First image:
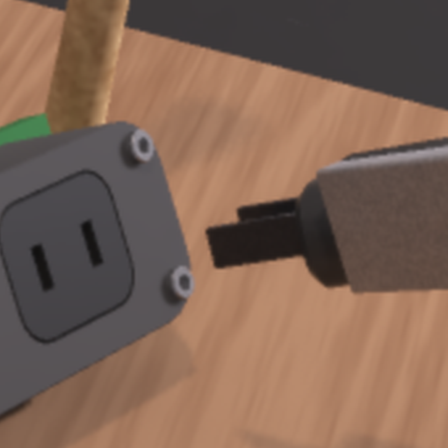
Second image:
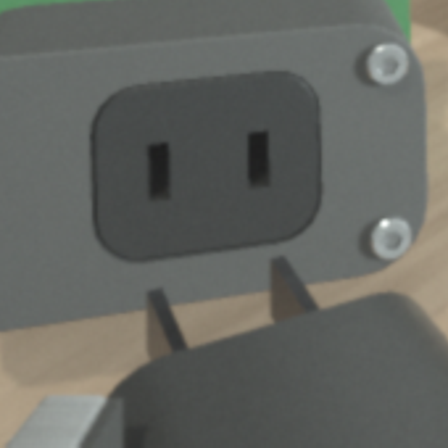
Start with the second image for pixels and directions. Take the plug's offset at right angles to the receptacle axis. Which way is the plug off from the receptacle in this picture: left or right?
right

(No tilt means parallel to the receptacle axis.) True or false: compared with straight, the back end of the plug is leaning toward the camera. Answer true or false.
false

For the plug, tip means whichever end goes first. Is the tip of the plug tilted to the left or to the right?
The tip is tilted to the left.

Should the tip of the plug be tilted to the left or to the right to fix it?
The tip should be tilted to the right.

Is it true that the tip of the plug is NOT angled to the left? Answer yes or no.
no

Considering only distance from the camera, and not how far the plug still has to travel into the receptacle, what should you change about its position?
Move it closer to the camera
